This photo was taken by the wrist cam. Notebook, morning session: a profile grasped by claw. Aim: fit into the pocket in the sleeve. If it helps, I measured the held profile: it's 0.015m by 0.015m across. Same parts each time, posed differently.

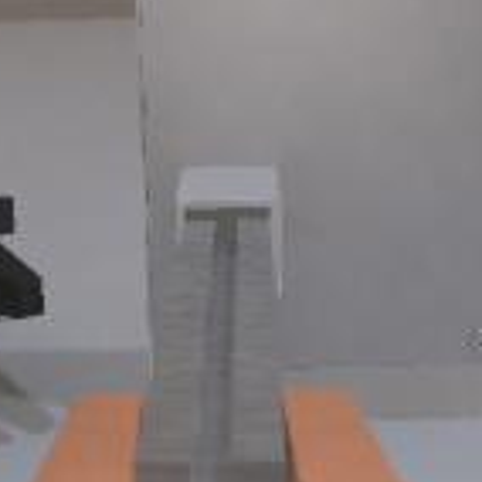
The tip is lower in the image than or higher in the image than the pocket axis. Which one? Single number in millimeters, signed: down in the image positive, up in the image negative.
0

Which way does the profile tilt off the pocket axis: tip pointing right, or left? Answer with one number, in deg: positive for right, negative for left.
0

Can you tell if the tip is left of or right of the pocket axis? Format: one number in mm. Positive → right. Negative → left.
0

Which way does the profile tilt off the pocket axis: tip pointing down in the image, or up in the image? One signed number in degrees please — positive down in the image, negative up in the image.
0

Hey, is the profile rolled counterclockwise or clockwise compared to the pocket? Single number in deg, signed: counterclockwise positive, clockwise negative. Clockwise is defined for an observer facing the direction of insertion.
0
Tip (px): (227, 261)
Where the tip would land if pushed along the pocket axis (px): (228, 249)

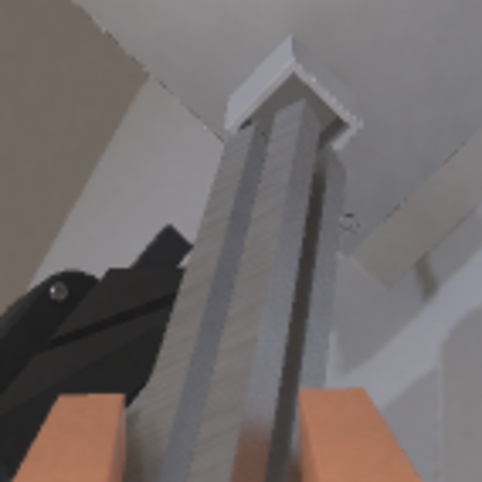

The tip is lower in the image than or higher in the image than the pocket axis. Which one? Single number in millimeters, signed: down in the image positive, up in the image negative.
-1

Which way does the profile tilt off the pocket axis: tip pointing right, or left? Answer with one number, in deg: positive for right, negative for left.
5

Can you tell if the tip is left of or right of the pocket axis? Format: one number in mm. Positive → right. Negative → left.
-2

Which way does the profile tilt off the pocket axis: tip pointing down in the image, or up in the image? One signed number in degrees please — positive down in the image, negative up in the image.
-9

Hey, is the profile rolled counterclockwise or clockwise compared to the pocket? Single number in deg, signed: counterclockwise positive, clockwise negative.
-17
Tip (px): (287, 154)
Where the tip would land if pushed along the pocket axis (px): (285, 120)
